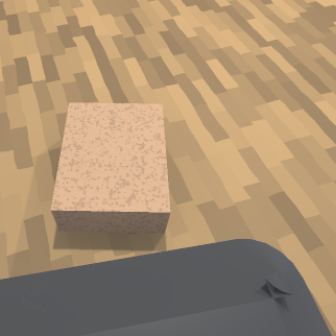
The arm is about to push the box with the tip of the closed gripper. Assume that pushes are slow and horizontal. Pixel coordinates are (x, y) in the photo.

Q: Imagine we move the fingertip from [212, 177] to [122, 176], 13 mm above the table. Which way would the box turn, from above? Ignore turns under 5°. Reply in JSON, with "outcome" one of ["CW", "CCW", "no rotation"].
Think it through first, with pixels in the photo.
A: In the photo, it goes mostly left.
The center of mass is at [113, 163].
The push's line passes below the center of mass.
Pushing left, below the center of mass, turns it clockwise.
Answer: {"outcome": "CW"}
